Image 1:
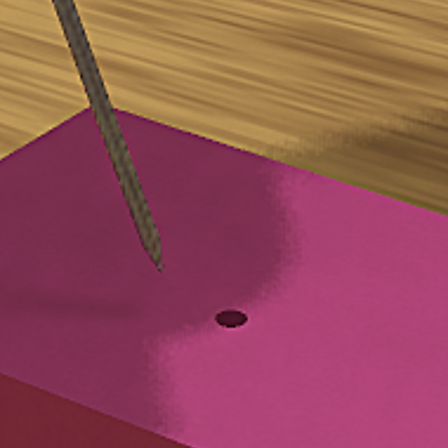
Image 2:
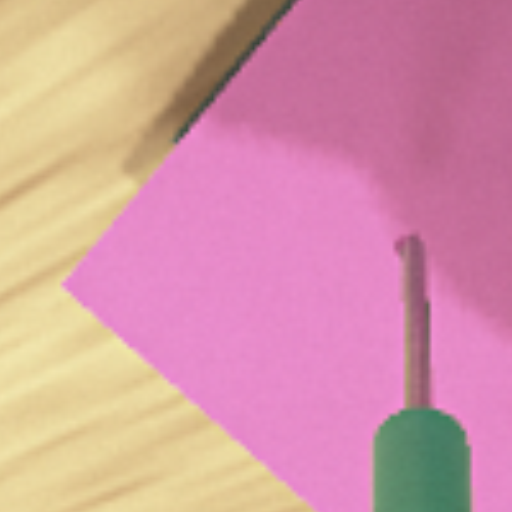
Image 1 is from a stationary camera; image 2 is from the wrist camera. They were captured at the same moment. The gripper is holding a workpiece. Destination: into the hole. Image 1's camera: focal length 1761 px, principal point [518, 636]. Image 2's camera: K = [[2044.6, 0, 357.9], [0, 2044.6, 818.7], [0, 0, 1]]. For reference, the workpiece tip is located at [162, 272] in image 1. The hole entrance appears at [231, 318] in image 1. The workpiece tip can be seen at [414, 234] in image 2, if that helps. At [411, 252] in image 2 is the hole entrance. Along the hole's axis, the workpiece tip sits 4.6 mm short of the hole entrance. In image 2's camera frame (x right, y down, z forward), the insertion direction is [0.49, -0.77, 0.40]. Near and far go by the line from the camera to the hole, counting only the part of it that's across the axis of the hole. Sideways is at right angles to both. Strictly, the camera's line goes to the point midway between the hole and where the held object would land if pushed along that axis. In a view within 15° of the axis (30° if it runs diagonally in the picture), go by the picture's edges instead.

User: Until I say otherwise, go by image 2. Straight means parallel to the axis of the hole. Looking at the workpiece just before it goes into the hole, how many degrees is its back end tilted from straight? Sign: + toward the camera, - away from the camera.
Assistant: +31°

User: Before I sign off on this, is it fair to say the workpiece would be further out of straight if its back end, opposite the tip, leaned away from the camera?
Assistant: No

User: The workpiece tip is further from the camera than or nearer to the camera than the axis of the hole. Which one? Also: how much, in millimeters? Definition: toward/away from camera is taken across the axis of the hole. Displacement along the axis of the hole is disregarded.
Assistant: 8 mm nearer

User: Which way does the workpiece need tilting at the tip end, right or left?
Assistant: Right

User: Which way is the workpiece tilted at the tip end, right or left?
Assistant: Left
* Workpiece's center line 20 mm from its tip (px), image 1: [101, 106]
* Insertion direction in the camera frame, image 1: [-0.08, 0.74, 0.67]
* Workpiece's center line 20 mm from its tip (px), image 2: [417, 340]
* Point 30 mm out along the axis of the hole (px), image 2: [257, 462]
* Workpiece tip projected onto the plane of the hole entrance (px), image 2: [436, 202]
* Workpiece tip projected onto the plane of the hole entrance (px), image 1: [164, 305]
